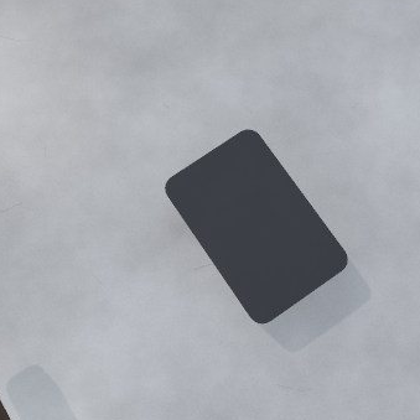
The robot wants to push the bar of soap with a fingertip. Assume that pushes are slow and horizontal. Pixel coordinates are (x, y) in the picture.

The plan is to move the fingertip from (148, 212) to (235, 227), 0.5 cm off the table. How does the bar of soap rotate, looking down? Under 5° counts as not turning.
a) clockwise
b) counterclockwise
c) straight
a
